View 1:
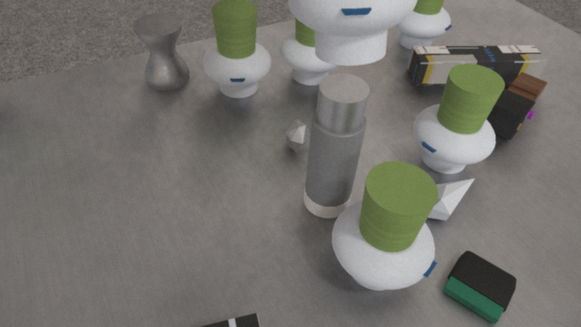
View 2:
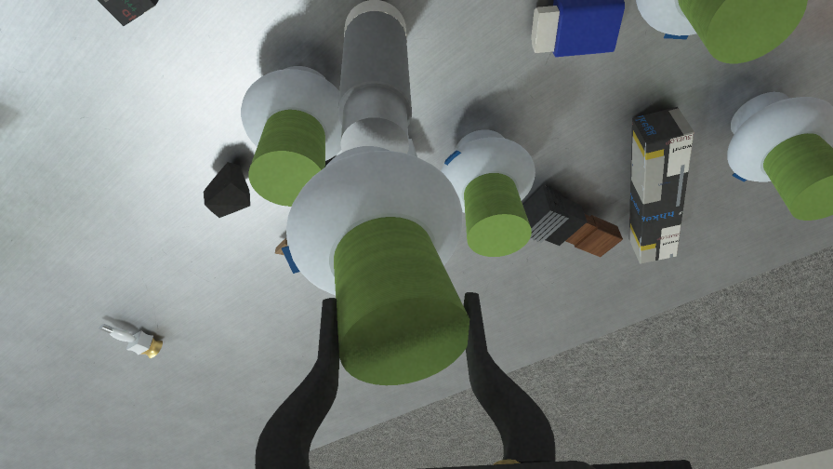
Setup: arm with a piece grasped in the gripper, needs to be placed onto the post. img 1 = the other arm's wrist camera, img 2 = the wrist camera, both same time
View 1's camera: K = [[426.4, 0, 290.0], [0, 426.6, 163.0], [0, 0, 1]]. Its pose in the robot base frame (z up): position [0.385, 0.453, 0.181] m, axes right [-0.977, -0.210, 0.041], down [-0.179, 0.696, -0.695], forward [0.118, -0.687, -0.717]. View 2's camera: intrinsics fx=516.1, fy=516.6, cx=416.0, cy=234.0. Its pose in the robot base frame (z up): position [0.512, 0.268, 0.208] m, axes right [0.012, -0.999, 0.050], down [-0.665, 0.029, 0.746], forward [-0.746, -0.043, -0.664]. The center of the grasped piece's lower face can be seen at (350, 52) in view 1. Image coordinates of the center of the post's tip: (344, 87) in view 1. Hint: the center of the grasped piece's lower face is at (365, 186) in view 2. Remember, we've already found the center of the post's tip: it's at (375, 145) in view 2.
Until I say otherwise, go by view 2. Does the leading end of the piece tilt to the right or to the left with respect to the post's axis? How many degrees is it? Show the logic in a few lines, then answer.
Leading end at (365, 186)
50 mm back along its center line: (392, 290)
If it were straight, that would be at (362, 309)
The difference has a component of 30.0 px to the right
At about 3.65 px/mm, that's 30.0 / 3.65 = 8.2 mm
Its rear end leans asin(8.2 / 50) = 9° that way, so its leading end points to the left
=> left, 9°
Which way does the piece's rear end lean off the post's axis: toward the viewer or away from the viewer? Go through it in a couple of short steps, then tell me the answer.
If it were straight, the piece would be seen about 43° from end-on
It's seen about 35° from end-on
Its rear end leans 43 - 35 = 8° toward the viewer, so its leading end points away from the viewer
=> toward
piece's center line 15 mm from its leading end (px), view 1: (351, 19)
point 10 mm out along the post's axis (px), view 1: (347, 70)
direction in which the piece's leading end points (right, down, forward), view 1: [0.05, 0.82, 0.57]
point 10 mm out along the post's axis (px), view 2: (374, 163)
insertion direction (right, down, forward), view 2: [-0.05, -0.75, 0.66]
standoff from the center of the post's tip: 21.6 mm
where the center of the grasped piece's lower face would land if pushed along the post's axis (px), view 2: (366, 146)
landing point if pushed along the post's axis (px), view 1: (343, 91)
